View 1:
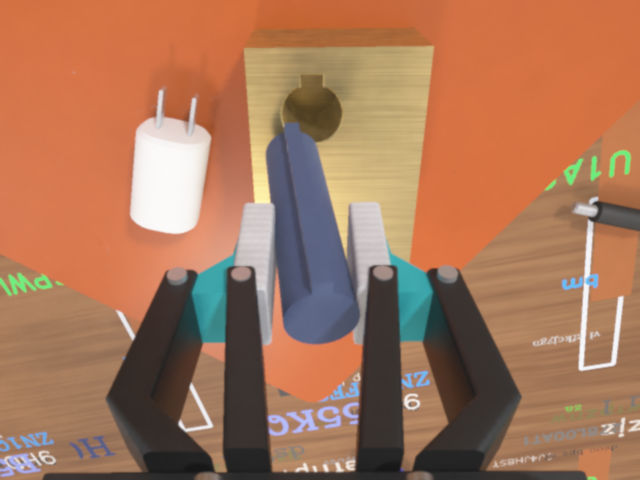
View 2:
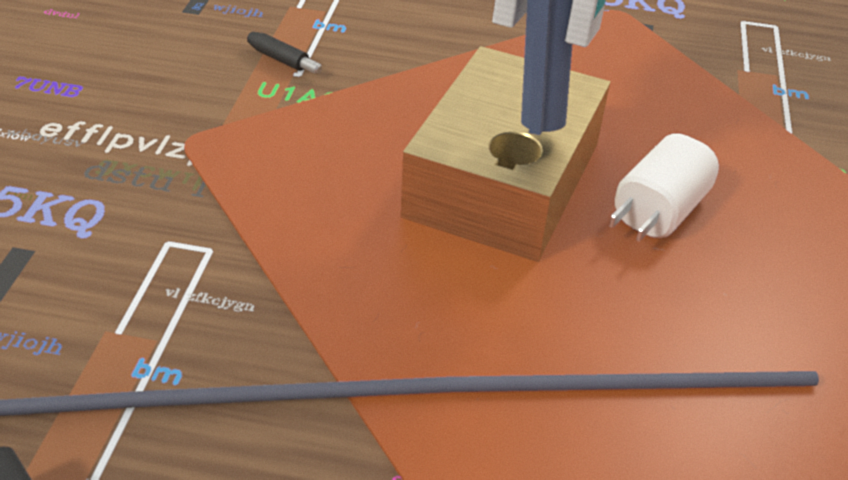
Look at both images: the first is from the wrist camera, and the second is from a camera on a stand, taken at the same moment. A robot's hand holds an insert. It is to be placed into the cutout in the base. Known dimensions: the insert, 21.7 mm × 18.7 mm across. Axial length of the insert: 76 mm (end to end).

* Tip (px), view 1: (291, 154)
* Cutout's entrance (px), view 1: (312, 114)
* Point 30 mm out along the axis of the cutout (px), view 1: (312, 146)
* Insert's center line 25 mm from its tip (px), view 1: (299, 195)
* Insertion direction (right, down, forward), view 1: [0.00, -0.52, 0.85]
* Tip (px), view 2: (543, 121)
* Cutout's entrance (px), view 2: (515, 148)
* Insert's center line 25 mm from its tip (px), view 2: (547, 64)
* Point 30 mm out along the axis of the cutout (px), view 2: (523, 87)
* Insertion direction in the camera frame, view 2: [-0.05, 0.72, 0.69]
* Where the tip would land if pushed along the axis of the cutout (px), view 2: (541, 137)
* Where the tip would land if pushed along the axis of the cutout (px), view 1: (292, 146)
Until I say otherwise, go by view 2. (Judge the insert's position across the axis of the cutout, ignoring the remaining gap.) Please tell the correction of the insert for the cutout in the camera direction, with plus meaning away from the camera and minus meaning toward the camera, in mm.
-9.7 mm
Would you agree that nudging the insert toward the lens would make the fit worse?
No
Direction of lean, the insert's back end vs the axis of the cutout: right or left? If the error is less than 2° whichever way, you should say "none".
Left
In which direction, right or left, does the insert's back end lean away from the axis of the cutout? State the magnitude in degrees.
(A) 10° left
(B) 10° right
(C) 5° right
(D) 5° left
D
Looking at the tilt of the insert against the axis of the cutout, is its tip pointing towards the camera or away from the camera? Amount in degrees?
10° towards
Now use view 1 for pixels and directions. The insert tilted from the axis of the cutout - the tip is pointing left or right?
Left
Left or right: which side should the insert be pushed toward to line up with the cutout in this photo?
right
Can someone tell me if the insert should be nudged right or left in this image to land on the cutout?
It should be nudged right.
